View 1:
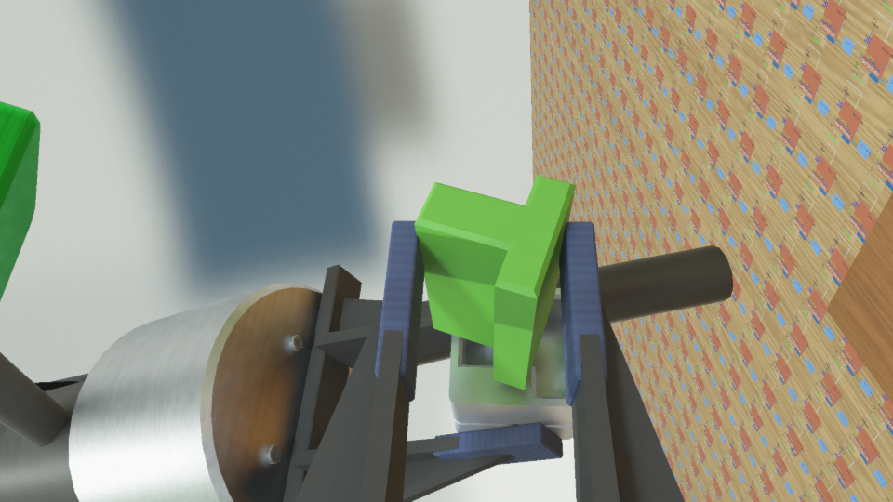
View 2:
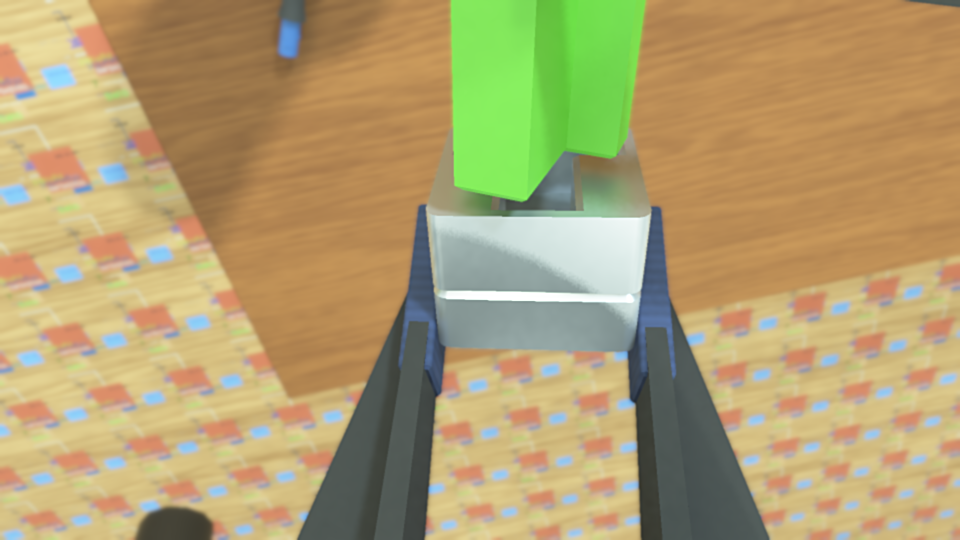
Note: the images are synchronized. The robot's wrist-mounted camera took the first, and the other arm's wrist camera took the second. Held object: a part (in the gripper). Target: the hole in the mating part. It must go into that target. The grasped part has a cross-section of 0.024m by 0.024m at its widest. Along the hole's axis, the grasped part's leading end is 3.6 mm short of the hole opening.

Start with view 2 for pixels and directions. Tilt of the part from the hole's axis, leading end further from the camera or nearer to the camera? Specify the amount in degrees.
Nearer, 1.3°

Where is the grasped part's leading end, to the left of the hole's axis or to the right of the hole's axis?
Left

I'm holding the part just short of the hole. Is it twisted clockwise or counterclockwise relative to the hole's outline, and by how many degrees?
Clockwise, 17.9 degrees.

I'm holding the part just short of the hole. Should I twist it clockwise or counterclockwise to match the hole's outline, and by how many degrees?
Counterclockwise, 17.9 degrees.

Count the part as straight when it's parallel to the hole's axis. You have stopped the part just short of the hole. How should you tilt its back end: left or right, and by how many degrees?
Left, 2.3°

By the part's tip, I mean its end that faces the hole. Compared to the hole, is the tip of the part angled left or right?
Left.

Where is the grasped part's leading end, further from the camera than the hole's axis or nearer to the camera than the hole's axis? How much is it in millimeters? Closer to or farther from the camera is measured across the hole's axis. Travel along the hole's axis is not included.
Nearer, 5.9 mm

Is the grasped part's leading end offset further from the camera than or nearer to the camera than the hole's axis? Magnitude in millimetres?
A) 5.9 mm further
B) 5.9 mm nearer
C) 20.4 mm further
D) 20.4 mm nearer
B

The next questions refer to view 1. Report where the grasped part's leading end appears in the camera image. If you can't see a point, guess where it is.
(489, 327)

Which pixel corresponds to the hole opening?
(515, 343)

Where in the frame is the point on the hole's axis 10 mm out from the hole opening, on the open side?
(515, 323)

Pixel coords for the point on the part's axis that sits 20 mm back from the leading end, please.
(489, 286)

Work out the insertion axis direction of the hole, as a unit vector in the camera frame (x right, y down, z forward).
[0.08, 0.56, 0.82]

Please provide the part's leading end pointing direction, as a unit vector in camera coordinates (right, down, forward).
[0.06, 0.53, 0.85]

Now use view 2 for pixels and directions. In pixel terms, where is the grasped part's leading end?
(522, 161)

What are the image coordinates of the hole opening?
(538, 165)

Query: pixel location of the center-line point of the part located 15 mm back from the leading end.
(526, 52)

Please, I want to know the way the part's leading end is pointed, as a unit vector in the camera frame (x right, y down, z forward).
[0.00, 0.83, 0.56]

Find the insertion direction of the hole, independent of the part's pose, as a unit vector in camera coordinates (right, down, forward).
[0.04, 0.82, 0.58]

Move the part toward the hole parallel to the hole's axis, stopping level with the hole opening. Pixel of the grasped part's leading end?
(522, 184)

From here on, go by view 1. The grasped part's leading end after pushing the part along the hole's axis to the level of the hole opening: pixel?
(490, 334)

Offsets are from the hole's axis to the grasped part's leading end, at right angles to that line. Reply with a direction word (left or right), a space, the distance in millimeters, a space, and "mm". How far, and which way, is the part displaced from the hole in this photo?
left 5.9 mm
